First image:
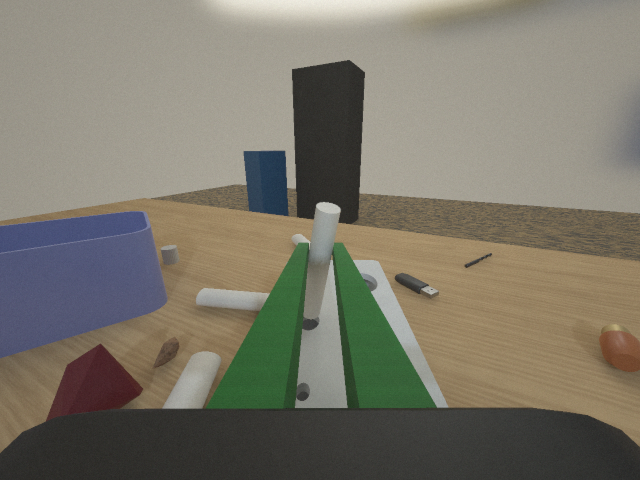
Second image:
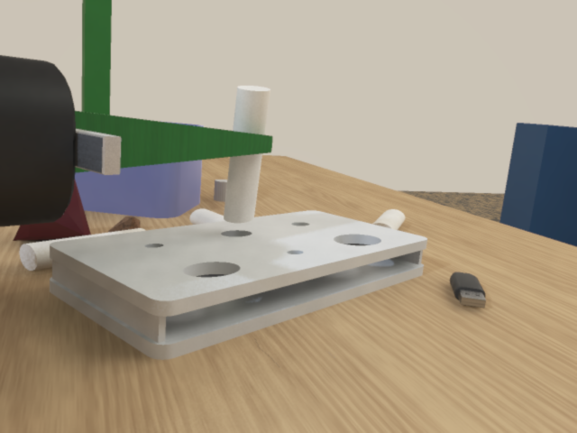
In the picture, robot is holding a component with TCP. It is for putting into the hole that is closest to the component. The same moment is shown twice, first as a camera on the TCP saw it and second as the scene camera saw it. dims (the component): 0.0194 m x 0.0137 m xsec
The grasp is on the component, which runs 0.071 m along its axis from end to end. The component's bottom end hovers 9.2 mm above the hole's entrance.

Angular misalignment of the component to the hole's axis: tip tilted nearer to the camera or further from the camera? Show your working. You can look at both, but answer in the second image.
If it were straight, the component would be seen about 78° from end-on
It's seen about 68° from end-on
Its top leans 78 - 68 = 10° nearer to the camera, so its tip points further from the camera
Final answer: Further
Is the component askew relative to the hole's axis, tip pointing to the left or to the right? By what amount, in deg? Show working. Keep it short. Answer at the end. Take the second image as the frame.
Tip at (238, 217)
50 mm back along its center line: (249, 129)
If it were straight, that would be at (245, 126)
The difference has a component of 4.4 px to the right
At about 1.9 px/mm, that's 4.4 / 1.9 = 2.3 mm
Its top leans asin(2.3 / 50) = 3° that way, so its tip points to the left
Final answer: Left, 3°
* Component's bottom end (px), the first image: (310, 309)
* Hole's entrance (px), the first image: (309, 320)
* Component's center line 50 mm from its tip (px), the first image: (322, 241)
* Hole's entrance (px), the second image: (236, 233)
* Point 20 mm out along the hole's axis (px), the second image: (239, 198)
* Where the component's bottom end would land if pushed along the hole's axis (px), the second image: (237, 233)
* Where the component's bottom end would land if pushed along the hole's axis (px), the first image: (310, 320)
